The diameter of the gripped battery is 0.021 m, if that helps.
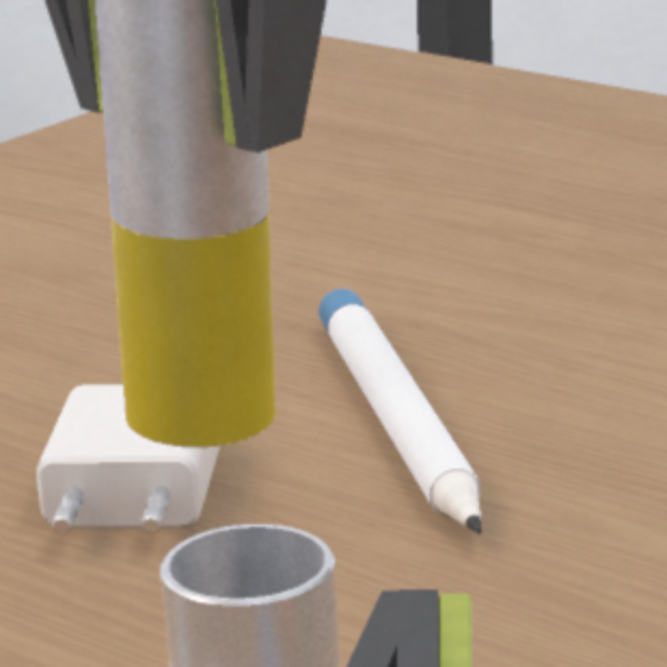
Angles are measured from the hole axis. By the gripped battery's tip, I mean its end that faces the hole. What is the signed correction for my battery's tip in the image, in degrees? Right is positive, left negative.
2°

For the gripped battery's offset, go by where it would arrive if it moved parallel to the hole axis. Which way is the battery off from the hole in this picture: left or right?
left

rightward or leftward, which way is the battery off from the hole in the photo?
leftward

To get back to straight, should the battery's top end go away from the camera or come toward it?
Away

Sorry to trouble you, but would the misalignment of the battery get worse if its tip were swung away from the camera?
Yes

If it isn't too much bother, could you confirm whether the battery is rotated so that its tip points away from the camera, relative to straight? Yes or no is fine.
Yes

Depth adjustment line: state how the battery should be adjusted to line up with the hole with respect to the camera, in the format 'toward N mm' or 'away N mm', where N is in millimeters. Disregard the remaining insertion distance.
away 4 mm

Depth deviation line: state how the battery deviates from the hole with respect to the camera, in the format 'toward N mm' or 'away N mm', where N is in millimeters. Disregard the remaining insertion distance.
toward 4 mm
